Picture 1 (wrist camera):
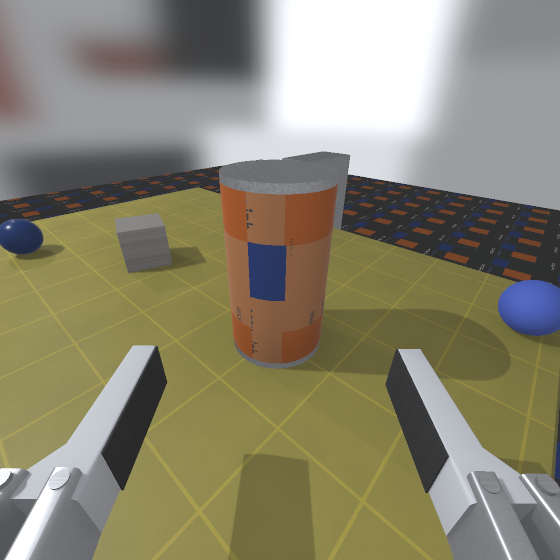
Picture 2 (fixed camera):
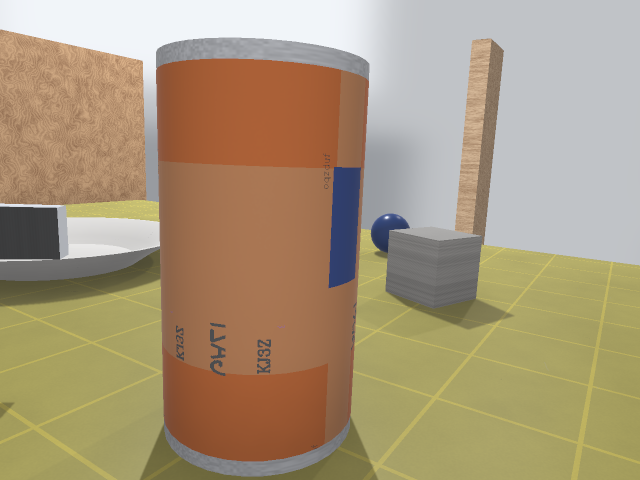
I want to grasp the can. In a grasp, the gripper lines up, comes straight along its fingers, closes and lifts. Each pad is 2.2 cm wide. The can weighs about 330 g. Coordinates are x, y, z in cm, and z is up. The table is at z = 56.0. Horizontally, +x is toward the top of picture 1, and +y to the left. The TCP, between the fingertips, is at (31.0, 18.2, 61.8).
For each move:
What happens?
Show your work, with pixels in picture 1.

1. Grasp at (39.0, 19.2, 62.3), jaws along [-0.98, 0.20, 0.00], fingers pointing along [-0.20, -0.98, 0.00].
Open fingertips: (238, 310) and (277, 237)
Their height above the table: 6.3 cm
Way in: clear.
The fingers overlap it by 2.4 cm from their tips.
Width at the pads: 6.1 cm
Once gripped, the pads press on it about 20° from head-on.
Weight: about 330 g
Center of mass: (277, 266)
The pads can hold that.
Answer: It's held firmly, and lifts cleanly.
